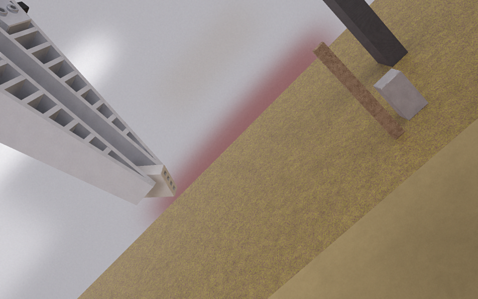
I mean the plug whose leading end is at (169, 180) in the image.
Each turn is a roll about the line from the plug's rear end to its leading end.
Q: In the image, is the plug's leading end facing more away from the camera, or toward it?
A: Toward
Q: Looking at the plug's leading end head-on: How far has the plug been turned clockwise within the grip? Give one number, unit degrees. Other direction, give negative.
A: -18
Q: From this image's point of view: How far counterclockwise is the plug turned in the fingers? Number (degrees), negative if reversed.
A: 18
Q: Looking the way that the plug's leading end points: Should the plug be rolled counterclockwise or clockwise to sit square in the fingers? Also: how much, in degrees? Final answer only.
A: 18 degrees counterclockwise
